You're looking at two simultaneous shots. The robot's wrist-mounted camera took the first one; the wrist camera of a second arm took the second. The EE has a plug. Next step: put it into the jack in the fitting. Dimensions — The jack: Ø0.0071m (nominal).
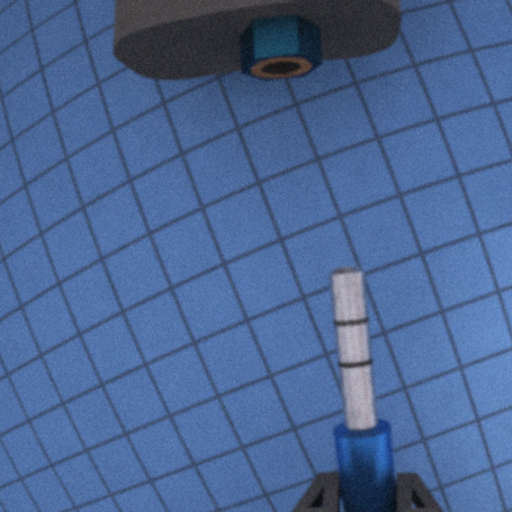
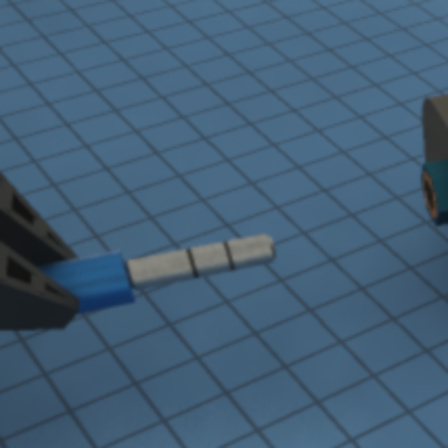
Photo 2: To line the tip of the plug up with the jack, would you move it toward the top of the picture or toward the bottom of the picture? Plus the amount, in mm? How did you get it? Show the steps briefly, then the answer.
Tip at (273, 247), jack at (429, 195)
Gap along the axis ≈ 38.0 mm
Pushed straight in, it lands at (441, 215)
Its miss has a component of 21.7 px toward the bottom of the picture
Scale that way ≈ 4.47 px/mm
Offset = 21.7 / 4.47 = 4.9 mm
Final answer: 4.9 mm up

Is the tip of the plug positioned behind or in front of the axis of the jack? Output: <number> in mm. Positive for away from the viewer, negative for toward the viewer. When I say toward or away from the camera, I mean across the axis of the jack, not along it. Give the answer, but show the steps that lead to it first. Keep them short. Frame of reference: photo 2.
Photo 2: tip at (273, 247), jack at (429, 195)
Photo 1: tip at (346, 267), jack at (281, 68)
Let g be the gap along the axis, d the offset away from photo 2's camera, and s the offset downward in photo 2
s ≈ 4.9 mm
In photo 2 it looks 35.4 mm out along the axis: 0.98 g + 0.22 d = 35.4
In photo 1 it looks 8.9 mm across the axis (right is positive): -0.75 d + 0.66 s = 8.9
Solving: g = 37.8 mm, d = -7.6 mm
Final answer: -7.6
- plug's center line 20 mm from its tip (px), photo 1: (356, 376)
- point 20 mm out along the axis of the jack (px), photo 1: (287, 172)
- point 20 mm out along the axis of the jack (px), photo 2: (345, 210)
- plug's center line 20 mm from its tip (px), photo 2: (177, 266)
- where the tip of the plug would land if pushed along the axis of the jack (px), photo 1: (331, 62)

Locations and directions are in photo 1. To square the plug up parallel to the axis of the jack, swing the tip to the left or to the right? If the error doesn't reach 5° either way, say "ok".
ok
